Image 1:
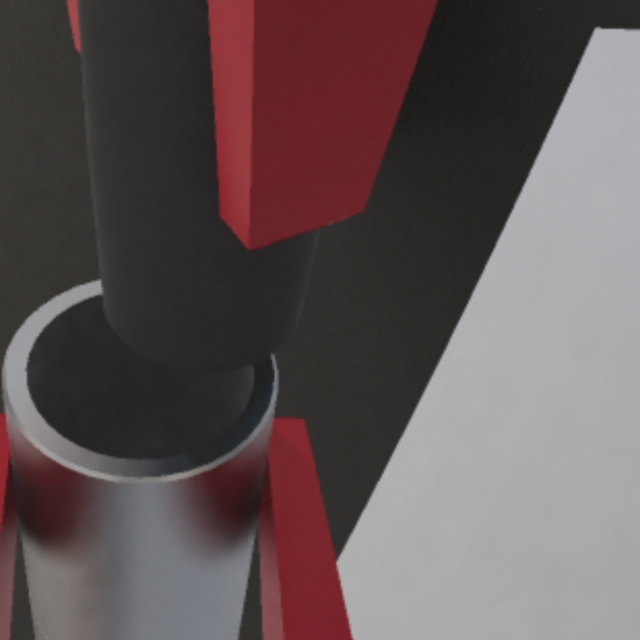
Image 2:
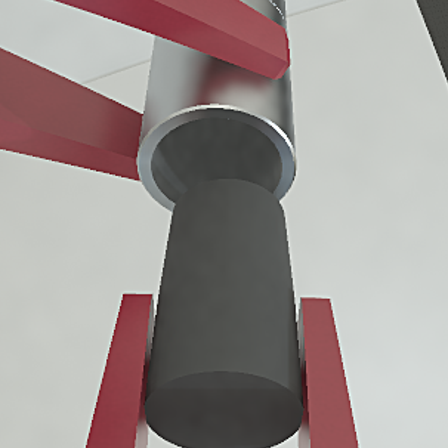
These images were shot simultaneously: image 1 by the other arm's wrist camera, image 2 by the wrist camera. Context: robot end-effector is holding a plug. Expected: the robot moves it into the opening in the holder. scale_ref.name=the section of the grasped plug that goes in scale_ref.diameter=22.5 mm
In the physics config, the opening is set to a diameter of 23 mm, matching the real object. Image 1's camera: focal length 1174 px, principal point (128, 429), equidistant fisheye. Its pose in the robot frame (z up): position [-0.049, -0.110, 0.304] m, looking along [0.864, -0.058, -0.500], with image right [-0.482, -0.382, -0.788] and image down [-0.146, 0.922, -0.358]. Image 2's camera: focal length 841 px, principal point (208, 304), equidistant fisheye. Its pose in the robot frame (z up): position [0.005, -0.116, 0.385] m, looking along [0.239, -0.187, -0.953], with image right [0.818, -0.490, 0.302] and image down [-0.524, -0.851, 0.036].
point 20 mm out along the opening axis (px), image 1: (142, 218)
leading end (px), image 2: (228, 220)
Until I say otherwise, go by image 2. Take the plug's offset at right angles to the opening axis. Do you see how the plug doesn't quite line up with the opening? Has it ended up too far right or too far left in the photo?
It's ended up too far right.
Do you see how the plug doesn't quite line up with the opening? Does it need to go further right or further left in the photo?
It needs to go further left.
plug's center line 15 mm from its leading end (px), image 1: (209, 183)
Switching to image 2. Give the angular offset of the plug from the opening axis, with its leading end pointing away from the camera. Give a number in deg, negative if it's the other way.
0.0
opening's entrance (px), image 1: (140, 368)
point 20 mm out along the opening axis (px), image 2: (213, 253)
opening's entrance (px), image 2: (216, 169)
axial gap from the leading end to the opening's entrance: 4 mm
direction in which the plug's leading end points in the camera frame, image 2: [0.03, -0.78, 0.63]
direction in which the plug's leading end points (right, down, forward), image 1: [0.00, 0.62, 0.78]
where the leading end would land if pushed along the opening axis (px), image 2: (228, 202)
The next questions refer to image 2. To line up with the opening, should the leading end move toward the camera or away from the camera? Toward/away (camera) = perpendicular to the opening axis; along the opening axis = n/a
toward
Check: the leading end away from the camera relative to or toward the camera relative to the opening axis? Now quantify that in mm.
away, 8 mm
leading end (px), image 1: (202, 297)
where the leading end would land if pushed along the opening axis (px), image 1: (200, 328)
